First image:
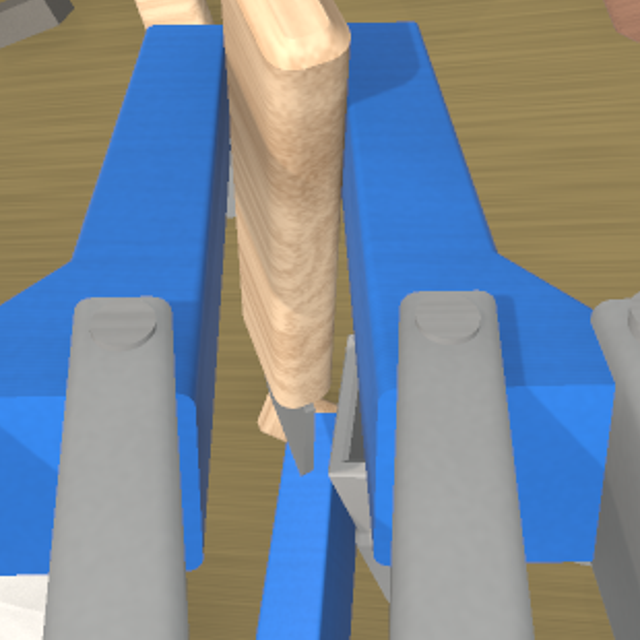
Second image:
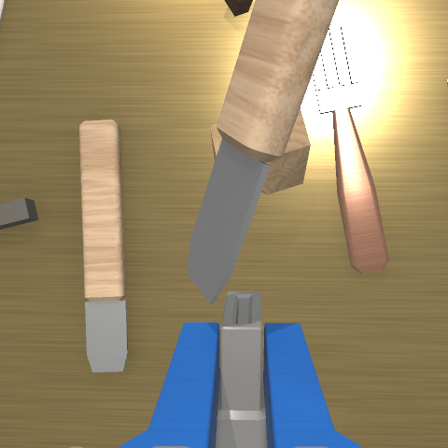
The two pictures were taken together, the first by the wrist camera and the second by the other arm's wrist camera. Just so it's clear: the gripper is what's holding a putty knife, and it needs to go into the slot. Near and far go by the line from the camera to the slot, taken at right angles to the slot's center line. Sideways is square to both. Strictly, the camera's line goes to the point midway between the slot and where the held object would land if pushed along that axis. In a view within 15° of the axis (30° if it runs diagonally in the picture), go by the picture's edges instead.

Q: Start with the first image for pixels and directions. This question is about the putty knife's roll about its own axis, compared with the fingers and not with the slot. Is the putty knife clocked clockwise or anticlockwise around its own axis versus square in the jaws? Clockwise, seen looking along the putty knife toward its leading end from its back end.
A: anticlockwise
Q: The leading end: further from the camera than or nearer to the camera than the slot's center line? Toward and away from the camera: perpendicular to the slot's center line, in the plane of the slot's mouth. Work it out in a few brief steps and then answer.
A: The first image: leading end at (287, 434), slot at (362, 400)
The second image: leading end at (199, 287), slot at (242, 307)
Let g be the gap along the axis, d the offset away from the first image's camera, and s the offset to the right in the first image
s ≈ -13.6 mm
In the first image it looks 1.1 mm out along the axis: 0.55 g + 0.83 d + 0.05 s = 1.1
In the second image it looks 4.2 mm out along the axis: 0.94 g + 0.28 d + 0.18 s = 4.2
Solving: g = 8.0 mm, d = -3.2 mm
Answer: nearer
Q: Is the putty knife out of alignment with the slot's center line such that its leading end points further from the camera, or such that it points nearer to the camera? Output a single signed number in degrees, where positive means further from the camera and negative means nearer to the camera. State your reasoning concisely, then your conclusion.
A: Leading end at (287, 434)
50 mm back along its center line: (285, 291)
If it were straight, that would be at (181, 247)
The difference has a component of 76.6 px nearer to the camera
At about 5.69 px/mm, that's 76.6 / 5.69 = 13.5 mm
Its back end leans asin(13.5 / 50) = 16° that way, so its leading end points further from the camera
Answer: 16
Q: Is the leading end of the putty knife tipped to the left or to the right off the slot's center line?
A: left
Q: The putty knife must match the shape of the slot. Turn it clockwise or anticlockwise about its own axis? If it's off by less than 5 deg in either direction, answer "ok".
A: clockwise
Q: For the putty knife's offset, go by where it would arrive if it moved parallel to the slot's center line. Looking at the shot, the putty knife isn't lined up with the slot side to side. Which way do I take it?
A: Right
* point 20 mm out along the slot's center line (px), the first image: (330, 334)
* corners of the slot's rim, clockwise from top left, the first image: (361, 348), (377, 348), (363, 457), (347, 457)
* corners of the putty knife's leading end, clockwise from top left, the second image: (186, 272), (189, 273), (213, 304), (210, 304)
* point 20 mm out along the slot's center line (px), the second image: (243, 226)
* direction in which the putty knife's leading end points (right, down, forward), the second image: [-0.32, 0.89, 0.33]
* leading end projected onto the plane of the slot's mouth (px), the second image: (199, 322)
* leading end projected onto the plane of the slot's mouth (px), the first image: (301, 459)
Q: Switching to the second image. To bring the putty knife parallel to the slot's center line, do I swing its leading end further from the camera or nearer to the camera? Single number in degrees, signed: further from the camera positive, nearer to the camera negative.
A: -8
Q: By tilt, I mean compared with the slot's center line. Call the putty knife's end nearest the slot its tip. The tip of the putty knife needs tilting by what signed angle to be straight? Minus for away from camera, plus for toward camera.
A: +8°
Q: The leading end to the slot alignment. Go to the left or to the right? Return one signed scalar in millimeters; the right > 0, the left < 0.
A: 10.0
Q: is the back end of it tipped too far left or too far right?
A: right
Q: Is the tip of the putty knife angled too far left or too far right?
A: Too far left
